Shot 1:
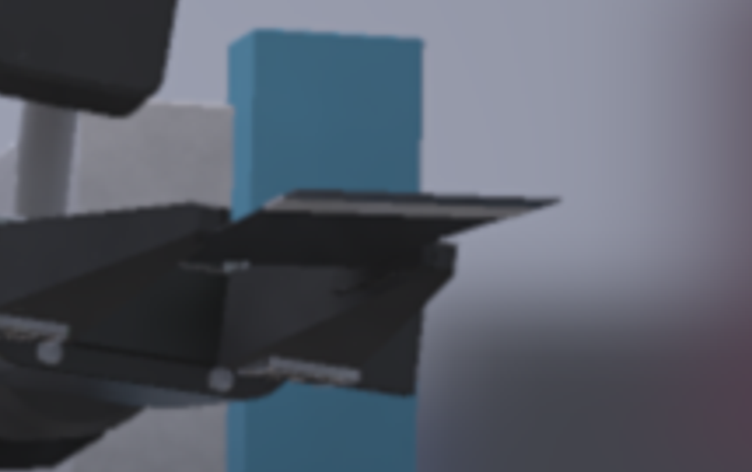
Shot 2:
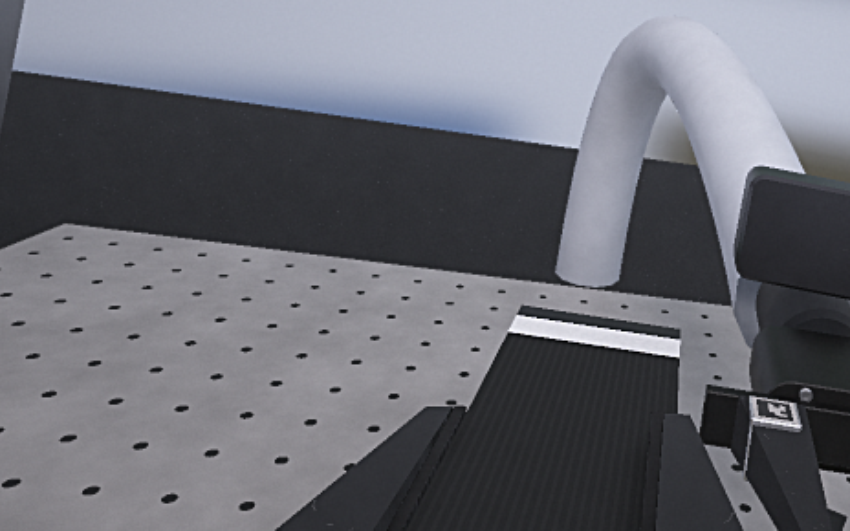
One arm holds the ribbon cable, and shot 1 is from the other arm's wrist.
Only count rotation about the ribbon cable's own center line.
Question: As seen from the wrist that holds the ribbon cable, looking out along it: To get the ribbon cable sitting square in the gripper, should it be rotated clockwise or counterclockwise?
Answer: counterclockwise

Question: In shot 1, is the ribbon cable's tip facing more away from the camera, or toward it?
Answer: toward

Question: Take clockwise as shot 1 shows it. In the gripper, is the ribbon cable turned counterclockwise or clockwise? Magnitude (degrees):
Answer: counterclockwise, 7°

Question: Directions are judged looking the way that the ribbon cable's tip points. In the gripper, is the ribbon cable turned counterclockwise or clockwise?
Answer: clockwise
